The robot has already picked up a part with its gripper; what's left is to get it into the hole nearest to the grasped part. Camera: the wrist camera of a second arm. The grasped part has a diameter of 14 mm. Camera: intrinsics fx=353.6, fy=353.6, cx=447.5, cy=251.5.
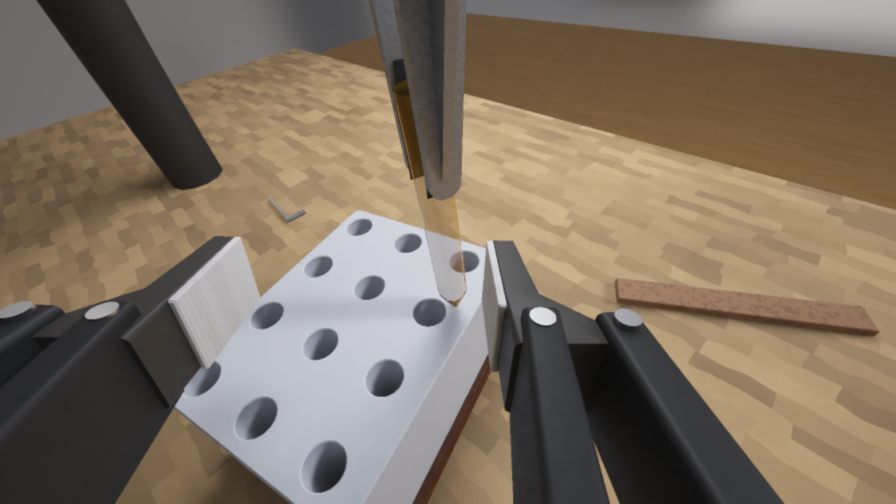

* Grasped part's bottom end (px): [455, 304]
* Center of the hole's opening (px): [429, 311]
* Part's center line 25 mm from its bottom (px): [449, 272]
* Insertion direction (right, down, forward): [0.09, 0.71, 0.70]
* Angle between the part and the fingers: 4.0 degrees
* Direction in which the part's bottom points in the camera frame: [0.12, 0.70, 0.71]
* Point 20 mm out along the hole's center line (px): [423, 286]
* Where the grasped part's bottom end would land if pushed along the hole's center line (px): [455, 306]
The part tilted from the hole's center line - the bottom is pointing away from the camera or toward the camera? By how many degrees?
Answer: 0.6 degrees away
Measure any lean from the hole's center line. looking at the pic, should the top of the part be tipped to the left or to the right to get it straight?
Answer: right
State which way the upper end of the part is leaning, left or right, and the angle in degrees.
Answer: Left, 1.8 degrees
